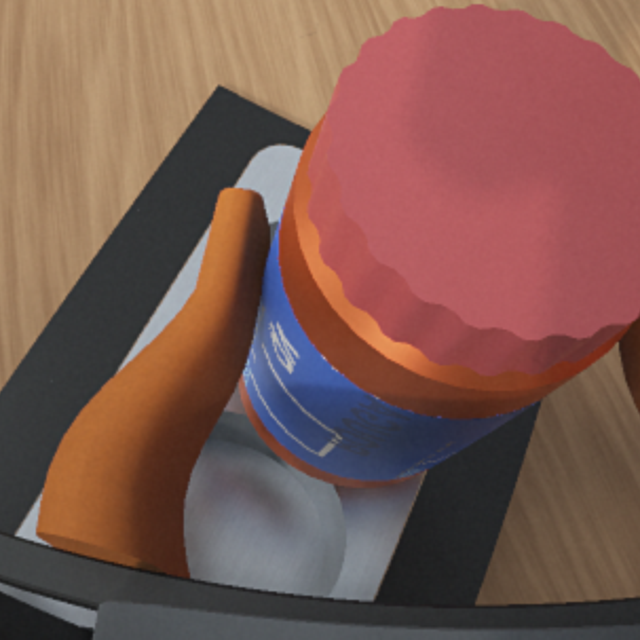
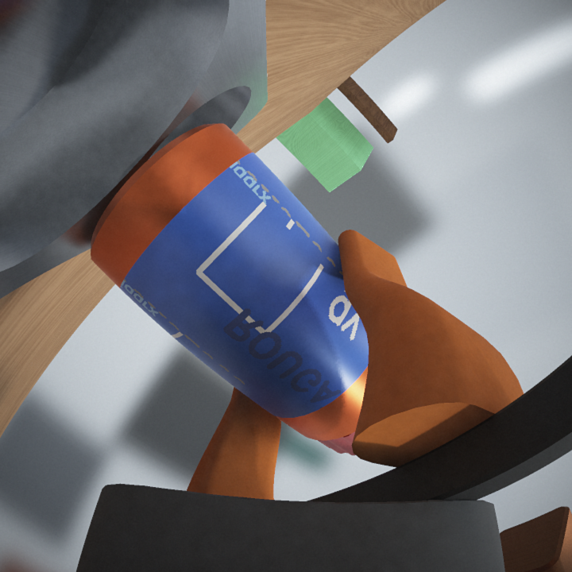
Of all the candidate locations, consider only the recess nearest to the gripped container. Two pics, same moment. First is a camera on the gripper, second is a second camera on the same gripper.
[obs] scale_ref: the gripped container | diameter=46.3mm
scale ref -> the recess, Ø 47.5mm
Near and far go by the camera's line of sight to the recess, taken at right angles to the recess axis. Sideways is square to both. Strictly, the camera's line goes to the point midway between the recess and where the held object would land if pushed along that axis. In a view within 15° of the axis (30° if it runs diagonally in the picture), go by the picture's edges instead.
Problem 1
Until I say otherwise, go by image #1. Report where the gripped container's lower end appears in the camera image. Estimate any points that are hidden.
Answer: (354, 378)
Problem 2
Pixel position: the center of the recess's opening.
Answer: (323, 314)
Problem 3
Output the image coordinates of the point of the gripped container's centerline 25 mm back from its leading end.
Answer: (384, 341)
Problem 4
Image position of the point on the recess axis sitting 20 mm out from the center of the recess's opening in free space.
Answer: (338, 278)
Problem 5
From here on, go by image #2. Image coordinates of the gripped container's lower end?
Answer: (154, 188)
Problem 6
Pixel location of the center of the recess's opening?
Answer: (189, 151)
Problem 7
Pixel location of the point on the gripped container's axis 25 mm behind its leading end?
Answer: (223, 257)
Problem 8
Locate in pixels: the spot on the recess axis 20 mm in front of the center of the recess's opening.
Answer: (241, 200)
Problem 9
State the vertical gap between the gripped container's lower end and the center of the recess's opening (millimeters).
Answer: 1.8
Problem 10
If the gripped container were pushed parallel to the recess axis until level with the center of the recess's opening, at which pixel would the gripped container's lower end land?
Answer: (149, 183)
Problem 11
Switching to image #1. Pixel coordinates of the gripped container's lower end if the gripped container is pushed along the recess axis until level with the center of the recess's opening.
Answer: (353, 381)
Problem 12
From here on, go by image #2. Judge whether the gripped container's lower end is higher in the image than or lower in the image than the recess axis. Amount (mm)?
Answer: 13.1 mm lower
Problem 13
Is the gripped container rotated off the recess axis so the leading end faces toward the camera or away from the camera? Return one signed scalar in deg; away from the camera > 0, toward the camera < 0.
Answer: -1
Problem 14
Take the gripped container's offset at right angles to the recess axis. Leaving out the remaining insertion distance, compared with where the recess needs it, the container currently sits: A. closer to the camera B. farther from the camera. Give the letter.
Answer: A
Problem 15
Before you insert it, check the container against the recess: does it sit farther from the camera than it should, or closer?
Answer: Closer
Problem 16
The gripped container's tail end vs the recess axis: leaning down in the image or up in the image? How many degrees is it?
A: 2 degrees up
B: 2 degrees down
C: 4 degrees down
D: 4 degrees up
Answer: B
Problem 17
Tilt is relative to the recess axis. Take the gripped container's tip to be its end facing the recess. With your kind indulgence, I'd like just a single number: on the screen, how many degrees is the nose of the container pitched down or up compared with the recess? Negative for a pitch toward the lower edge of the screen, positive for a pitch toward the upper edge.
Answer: +2°
